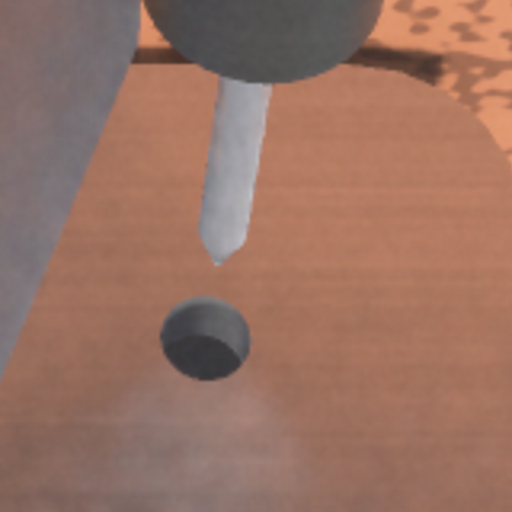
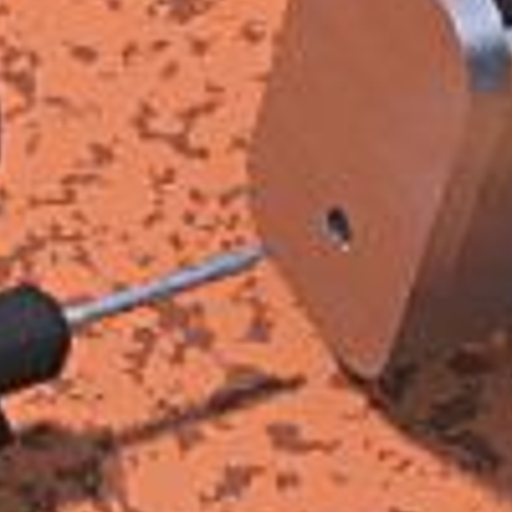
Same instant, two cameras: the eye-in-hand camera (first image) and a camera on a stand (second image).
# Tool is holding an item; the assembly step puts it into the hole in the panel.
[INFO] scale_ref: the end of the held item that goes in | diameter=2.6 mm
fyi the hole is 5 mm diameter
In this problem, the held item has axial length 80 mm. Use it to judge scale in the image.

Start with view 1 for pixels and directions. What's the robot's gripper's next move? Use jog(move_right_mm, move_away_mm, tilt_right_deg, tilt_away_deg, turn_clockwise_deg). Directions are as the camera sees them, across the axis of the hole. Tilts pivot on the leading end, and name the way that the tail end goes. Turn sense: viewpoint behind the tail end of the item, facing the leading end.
jog(-0.1, -0.8, 0, 0, 0)
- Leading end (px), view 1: (217, 262)
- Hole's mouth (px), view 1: (205, 338)
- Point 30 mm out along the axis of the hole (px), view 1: (243, 67)
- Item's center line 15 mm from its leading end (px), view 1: (238, 126)
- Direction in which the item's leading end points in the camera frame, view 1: [-0.01, 0.63, 0.78]
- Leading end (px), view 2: (275, 249)
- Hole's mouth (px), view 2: (338, 225)
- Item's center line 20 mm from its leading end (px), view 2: (115, 304)
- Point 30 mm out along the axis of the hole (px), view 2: (99, 309)
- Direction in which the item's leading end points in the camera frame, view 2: [0.92, -0.32, 0.21]
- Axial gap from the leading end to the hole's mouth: 7.8 mm
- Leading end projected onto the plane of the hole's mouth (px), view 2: (336, 228)
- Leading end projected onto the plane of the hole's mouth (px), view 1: (208, 325)
